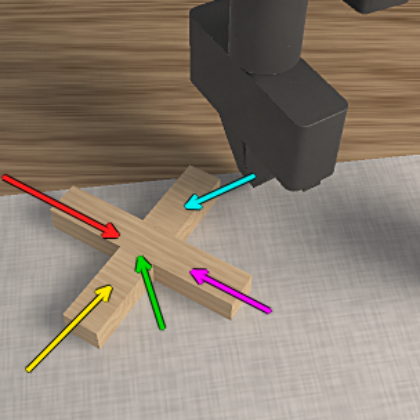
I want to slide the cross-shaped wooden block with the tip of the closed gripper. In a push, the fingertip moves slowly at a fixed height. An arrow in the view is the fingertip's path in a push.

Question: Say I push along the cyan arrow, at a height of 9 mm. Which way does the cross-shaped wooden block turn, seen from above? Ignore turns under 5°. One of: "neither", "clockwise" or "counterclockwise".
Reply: counterclockwise
